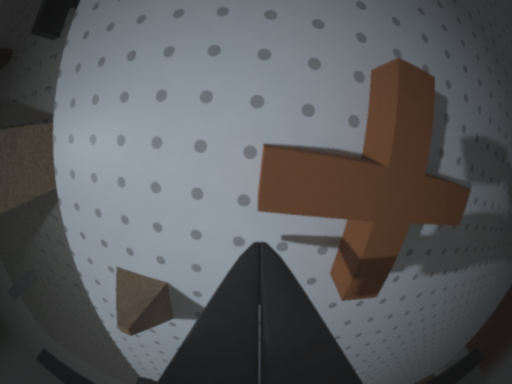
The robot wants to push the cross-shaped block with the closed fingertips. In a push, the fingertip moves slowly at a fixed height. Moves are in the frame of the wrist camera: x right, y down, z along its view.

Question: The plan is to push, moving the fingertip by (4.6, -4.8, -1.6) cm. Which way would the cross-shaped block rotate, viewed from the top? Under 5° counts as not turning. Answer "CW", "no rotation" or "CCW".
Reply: CW
